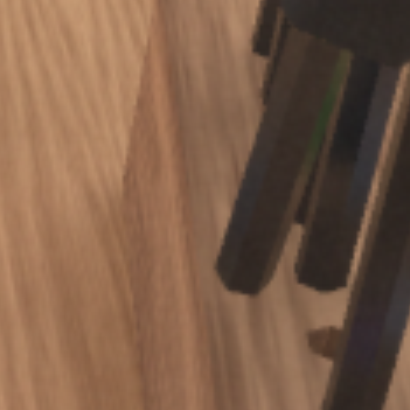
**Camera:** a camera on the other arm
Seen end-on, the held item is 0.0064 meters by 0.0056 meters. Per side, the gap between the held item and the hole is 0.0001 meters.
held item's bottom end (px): [242, 275]
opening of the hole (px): [334, 344]
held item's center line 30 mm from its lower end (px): [303, 95]
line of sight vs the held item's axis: 38°
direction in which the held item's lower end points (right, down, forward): [-0.09, 0.61, 0.79]
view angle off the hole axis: 53°
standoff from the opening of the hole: 8.6 mm
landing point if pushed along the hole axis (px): [229, 337]
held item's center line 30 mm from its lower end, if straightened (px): [294, 39]
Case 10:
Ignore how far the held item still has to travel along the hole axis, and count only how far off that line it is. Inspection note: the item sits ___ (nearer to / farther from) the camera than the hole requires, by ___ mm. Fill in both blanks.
Nearer to, 3.3 mm
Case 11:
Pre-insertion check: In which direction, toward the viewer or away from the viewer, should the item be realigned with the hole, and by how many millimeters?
Away from the viewer, 3.3 mm
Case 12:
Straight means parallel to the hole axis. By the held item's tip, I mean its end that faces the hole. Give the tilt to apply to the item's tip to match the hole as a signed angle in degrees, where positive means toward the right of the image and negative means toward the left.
+4°
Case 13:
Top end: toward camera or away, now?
toward
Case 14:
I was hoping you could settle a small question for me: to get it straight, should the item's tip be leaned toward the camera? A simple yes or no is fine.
Yes
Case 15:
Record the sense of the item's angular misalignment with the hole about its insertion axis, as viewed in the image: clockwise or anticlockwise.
anticlockwise
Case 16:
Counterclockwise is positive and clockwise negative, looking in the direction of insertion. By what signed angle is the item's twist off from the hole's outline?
+23°
